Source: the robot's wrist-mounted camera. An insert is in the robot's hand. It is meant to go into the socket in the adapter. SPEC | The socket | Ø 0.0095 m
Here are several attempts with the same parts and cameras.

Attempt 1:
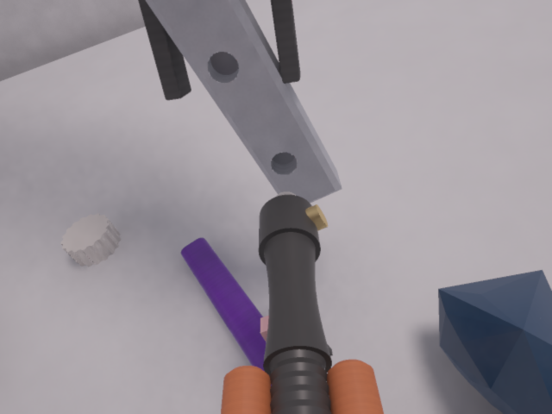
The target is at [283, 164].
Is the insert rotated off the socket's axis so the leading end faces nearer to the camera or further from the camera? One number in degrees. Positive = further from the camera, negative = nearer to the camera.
0

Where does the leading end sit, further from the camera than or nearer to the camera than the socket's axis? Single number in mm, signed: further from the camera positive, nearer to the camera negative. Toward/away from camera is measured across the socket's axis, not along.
0.3

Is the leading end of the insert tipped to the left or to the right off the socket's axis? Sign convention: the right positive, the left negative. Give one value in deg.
0

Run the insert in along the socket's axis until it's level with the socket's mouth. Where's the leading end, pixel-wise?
[283, 164]

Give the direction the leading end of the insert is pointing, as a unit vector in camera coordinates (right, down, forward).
[-0.02, -0.61, 0.79]

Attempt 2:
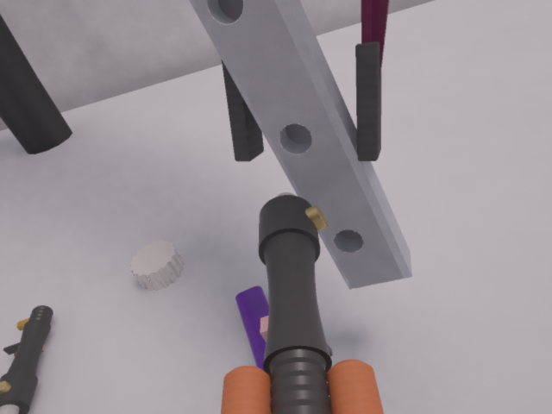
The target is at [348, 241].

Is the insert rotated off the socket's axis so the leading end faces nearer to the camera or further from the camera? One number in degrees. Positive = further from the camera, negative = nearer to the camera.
-1

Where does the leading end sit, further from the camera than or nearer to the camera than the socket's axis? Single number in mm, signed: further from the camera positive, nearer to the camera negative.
-11.0

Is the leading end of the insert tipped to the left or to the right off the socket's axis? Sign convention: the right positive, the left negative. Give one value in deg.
-15

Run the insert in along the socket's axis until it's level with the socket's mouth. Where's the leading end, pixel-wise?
[287, 198]

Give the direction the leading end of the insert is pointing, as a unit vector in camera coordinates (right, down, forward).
[-0.02, -0.61, 0.79]

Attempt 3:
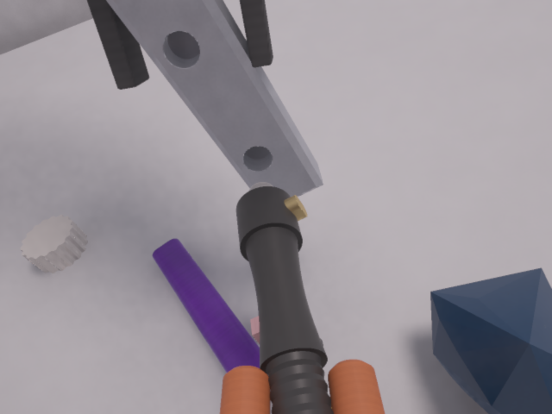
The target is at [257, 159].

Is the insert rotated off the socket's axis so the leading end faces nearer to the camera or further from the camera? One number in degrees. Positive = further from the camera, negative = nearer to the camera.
-3

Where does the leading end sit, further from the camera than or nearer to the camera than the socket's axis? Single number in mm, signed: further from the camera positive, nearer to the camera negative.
4.5

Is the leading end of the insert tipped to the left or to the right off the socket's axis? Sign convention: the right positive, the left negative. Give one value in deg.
-4

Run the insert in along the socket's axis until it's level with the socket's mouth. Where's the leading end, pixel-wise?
[260, 170]

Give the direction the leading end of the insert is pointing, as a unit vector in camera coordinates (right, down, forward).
[-0.15, -0.66, 0.73]

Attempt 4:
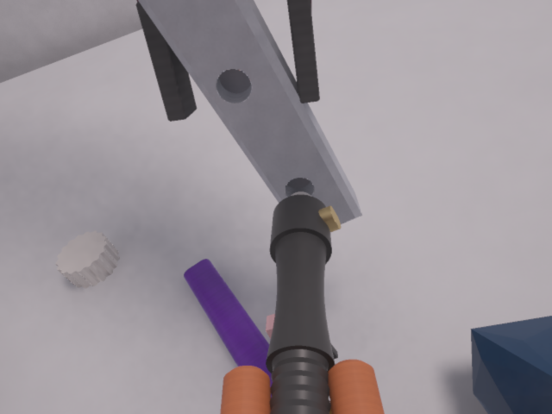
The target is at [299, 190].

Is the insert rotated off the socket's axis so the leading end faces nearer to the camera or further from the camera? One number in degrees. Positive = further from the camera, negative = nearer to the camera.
1

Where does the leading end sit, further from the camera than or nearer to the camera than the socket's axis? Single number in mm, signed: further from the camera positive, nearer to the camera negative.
0.5

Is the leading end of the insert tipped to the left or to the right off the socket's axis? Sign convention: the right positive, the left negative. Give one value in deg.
4

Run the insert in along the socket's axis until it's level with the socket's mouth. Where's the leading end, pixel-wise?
[299, 191]

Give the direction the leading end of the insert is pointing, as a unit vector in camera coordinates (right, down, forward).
[0.05, -0.61, 0.79]

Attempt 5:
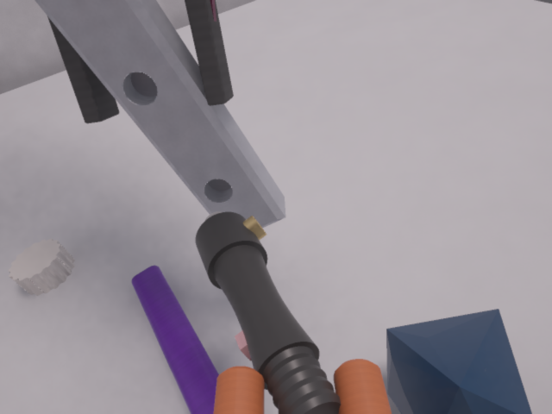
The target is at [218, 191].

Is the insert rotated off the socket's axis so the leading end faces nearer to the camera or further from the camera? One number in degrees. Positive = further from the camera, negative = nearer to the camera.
7

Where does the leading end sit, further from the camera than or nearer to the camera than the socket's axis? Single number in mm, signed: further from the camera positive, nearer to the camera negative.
3.4

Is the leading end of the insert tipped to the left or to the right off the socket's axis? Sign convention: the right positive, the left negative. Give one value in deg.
-21

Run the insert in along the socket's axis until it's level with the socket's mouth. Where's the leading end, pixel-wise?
[220, 200]

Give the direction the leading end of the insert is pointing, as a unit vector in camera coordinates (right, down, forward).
[-0.39, -0.50, 0.78]

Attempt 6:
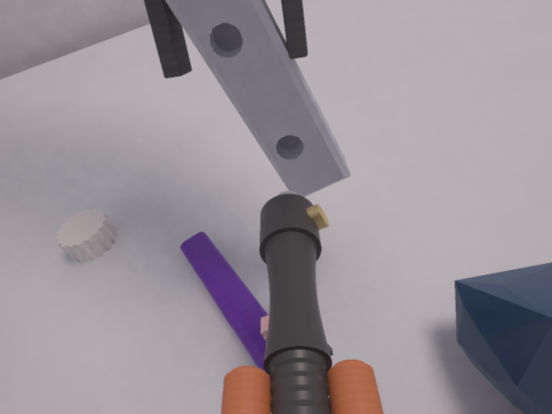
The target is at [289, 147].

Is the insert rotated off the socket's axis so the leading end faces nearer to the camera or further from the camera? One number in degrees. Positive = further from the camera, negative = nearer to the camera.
-1

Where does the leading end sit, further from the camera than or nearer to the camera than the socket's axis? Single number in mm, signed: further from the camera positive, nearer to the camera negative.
8.5

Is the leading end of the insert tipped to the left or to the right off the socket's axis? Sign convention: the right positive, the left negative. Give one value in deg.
0

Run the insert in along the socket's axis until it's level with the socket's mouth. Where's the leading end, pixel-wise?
[284, 169]

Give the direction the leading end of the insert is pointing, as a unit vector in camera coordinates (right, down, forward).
[-0.02, -0.61, 0.79]

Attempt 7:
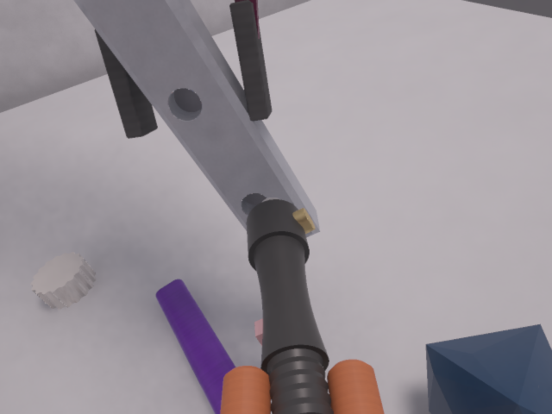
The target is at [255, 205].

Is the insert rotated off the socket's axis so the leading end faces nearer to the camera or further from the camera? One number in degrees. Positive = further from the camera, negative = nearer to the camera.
-2

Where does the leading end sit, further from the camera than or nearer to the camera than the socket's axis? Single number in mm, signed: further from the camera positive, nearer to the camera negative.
-3.3

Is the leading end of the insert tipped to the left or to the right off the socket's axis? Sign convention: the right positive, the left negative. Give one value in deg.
-5

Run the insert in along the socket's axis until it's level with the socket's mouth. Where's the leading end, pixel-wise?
[271, 197]

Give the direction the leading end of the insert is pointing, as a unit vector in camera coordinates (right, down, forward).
[-0.09, -0.58, 0.81]

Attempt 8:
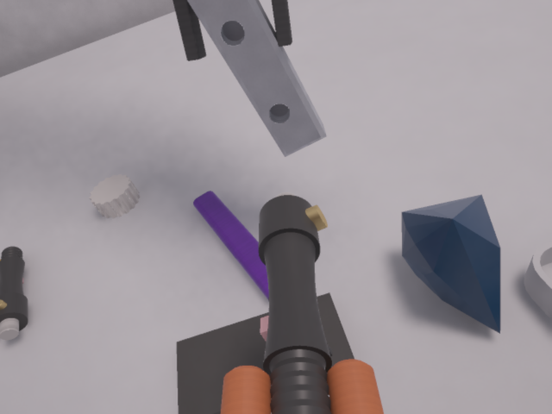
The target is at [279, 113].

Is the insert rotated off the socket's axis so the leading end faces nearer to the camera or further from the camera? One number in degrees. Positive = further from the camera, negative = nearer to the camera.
0

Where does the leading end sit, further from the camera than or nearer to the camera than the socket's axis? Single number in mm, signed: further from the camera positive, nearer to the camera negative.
0.0

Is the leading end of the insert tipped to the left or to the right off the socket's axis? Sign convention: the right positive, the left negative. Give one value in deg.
0

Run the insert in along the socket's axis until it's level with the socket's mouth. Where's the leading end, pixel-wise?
[279, 113]

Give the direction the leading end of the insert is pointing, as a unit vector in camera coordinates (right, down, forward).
[-0.02, -0.61, 0.79]
